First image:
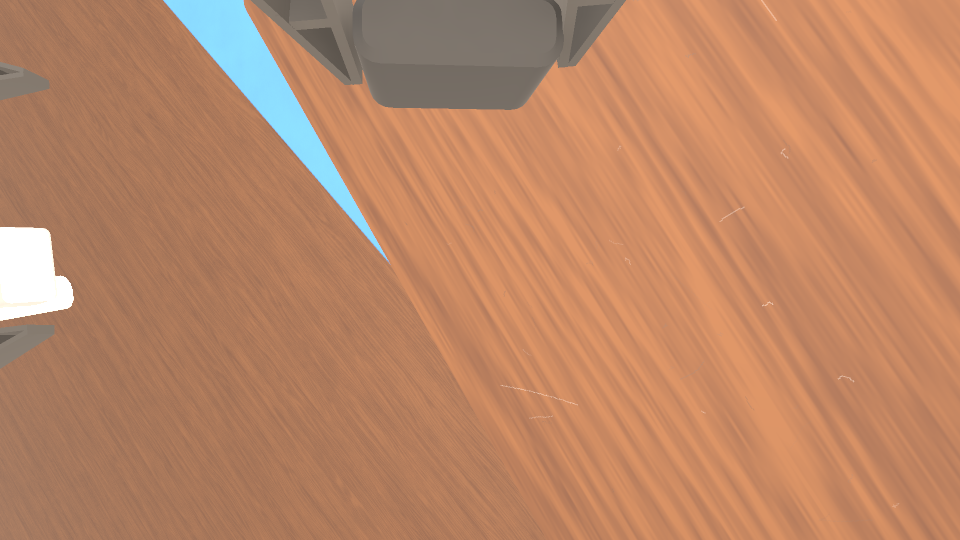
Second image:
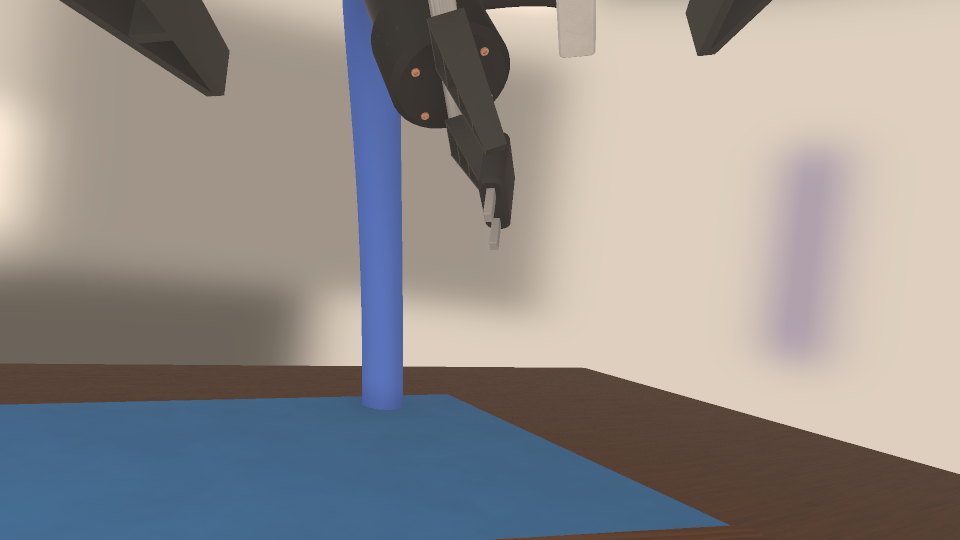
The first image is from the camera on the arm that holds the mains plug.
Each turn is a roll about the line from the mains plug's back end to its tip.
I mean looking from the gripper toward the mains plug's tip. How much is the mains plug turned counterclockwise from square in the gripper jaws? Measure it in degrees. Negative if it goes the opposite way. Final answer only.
-4

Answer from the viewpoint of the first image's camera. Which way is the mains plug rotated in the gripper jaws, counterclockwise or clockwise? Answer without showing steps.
Clockwise
